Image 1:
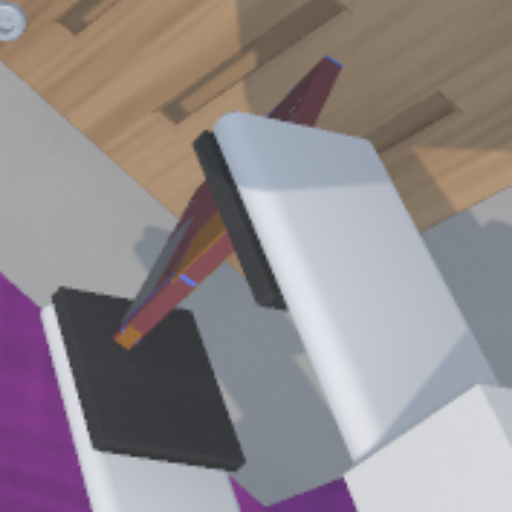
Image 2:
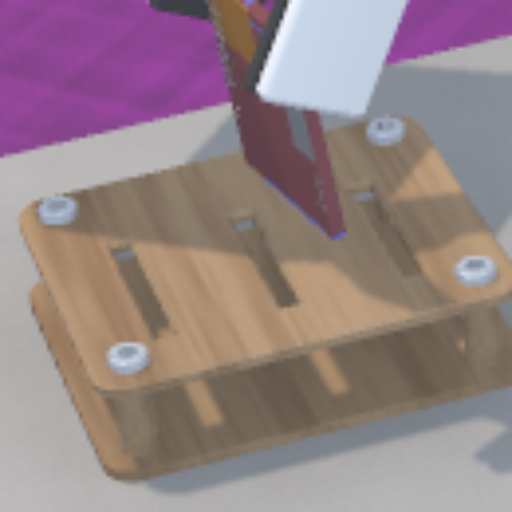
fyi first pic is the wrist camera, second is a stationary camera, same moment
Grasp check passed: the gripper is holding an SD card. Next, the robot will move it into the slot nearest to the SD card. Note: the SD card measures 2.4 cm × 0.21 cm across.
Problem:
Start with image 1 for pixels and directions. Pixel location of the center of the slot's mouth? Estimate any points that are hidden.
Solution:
[245, 66]
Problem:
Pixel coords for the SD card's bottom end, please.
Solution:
[265, 130]
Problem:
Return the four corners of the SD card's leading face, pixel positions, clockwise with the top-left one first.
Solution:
[326, 53], [343, 64], [211, 198], [196, 188]
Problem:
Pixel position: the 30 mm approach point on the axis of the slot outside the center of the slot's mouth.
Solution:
[207, 207]
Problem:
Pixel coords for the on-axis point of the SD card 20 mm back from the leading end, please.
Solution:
[218, 220]
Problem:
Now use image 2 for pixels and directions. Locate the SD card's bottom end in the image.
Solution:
[295, 198]
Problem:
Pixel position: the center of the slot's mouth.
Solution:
[265, 256]
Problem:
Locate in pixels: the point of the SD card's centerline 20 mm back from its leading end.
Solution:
[267, 77]
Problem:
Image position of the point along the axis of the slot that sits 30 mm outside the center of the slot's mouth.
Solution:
[242, 62]
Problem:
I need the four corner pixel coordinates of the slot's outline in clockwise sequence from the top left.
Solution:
[231, 214], [250, 209], [301, 300], [281, 305]
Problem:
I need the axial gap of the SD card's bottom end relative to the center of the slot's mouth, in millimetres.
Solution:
8.0 mm
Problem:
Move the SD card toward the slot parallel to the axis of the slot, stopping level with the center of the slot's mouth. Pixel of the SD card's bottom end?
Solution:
[301, 249]
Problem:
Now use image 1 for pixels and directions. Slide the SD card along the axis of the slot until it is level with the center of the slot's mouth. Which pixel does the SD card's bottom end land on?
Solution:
[273, 95]
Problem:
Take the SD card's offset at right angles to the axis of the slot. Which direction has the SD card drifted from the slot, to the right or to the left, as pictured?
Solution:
It has drifted to the right.
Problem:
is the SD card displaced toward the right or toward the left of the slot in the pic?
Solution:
toward the right
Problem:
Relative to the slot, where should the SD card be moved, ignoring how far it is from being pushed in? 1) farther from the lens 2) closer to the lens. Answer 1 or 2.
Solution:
2
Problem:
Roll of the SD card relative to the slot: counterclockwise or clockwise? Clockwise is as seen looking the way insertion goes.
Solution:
counterclockwise
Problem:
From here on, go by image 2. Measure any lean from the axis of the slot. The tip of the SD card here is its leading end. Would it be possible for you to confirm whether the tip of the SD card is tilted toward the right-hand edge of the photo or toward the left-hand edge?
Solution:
It is tilted toward the right-hand edge.
